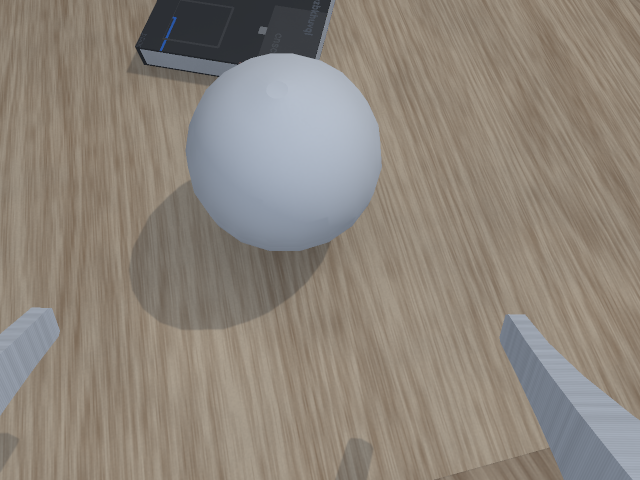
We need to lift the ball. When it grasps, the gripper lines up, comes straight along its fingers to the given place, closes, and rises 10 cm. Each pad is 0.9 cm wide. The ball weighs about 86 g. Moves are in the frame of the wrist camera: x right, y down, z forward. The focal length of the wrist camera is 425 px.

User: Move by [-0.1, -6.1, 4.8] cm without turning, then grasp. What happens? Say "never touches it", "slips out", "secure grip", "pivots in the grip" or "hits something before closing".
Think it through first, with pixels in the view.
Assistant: Open fingertips: [135, 124] and [442, 128]
Their height above the table: 3.1 cm
Way in: clear.
The fingers overlap it by 4.4 cm from their tips.
Width at the pads: 6.4 cm
Once gripped, the pads press on it head-on.
Weight: about 86 g
Center of mass: [285, 156]
The pads can hold that.
Answer: secure grip
